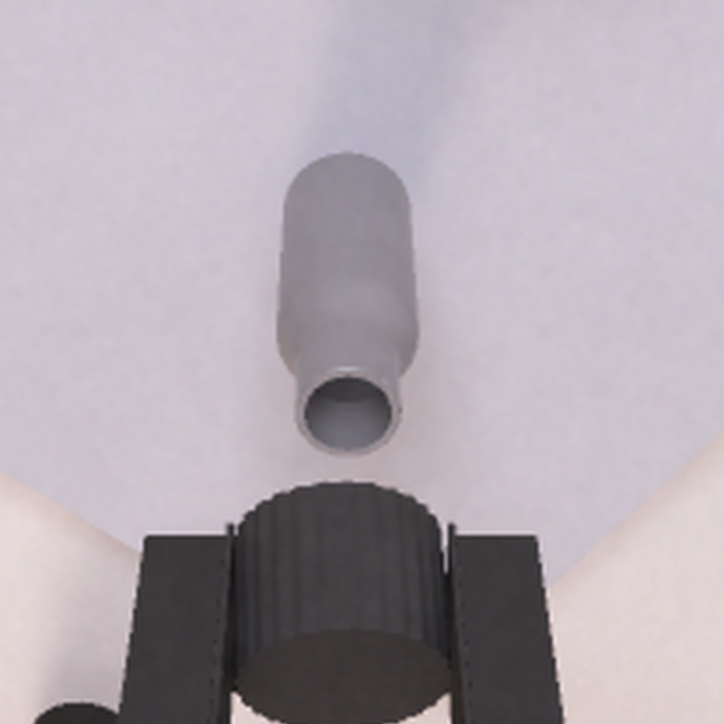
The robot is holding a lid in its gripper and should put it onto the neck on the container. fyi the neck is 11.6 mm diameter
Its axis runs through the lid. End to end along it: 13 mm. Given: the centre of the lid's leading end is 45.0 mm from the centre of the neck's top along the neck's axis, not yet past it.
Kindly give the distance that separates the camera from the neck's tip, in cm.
18.4 cm

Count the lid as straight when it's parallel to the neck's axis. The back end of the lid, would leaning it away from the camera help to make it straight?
No

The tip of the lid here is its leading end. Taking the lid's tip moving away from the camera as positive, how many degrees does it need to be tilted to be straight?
20°

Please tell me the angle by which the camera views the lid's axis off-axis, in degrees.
57

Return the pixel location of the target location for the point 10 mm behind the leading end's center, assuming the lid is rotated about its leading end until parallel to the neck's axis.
[336, 619]

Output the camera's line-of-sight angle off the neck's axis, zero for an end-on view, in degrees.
33

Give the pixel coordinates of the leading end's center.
[337, 540]

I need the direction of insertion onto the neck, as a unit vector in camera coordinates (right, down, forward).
[0.00, -0.63, 0.78]

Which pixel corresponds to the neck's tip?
[348, 414]

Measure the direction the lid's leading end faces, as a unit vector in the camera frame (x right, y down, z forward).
[-0.04, -0.86, 0.52]

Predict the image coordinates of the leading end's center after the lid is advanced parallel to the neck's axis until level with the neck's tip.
[338, 274]

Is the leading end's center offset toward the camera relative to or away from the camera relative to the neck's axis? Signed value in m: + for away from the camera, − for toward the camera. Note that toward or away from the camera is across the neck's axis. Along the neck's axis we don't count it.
-0.0169

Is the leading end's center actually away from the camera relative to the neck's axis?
No

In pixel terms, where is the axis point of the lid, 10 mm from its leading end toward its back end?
[342, 647]
